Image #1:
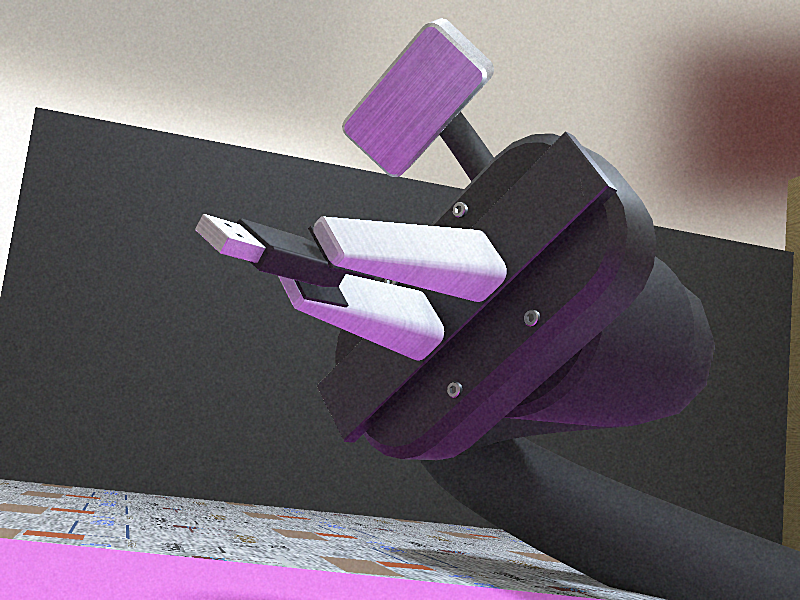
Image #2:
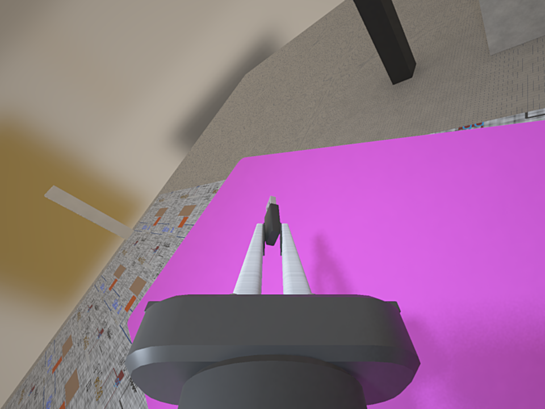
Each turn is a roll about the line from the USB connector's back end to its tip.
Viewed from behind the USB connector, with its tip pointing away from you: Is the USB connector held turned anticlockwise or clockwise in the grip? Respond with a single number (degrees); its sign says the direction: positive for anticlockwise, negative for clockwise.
-18
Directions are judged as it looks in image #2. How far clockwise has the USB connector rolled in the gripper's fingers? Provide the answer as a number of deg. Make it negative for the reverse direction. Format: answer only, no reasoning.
18
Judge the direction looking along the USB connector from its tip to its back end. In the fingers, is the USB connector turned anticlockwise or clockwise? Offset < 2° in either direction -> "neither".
anticlockwise
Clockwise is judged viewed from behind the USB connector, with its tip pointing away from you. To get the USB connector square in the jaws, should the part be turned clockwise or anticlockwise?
anticlockwise
